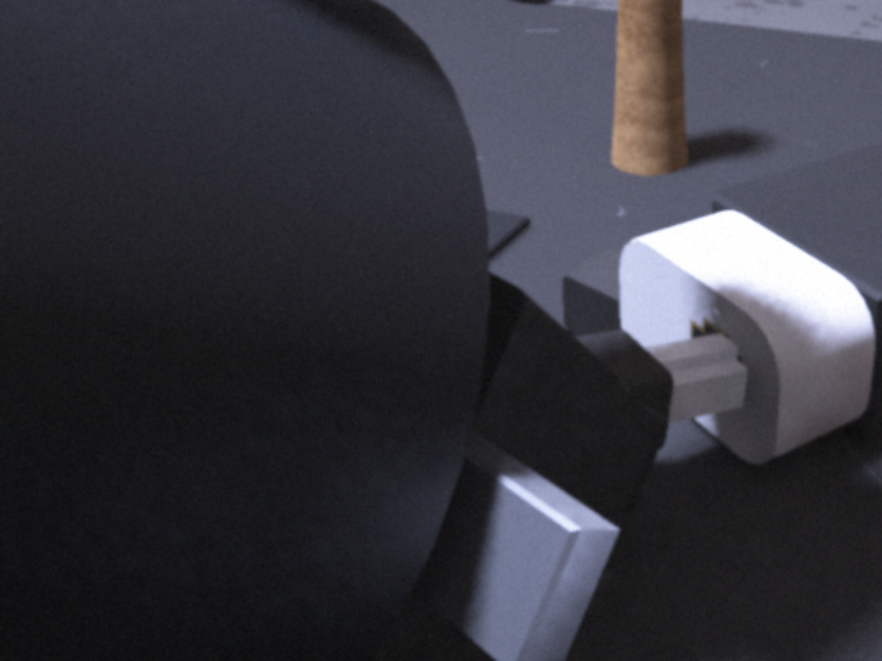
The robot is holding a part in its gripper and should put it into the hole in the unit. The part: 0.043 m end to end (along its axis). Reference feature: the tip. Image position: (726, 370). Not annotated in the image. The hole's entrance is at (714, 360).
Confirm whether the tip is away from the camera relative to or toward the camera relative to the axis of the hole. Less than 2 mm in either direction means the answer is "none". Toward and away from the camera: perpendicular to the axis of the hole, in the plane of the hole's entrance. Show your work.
Tip at (726, 370), hole at (714, 360)
Gap along the axis ≈ 1.1 mm
Pushed straight in, it lands at (731, 368)
Its miss has a component of 12.5 px toward the camera
Scale that way ≈ 3.19 px/mm
Offset = 12.5 / 3.19 = 3.9 mm
Final answer: toward
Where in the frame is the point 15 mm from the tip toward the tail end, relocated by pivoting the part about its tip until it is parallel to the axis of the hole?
(647, 403)
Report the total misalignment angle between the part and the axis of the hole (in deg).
9 degrees
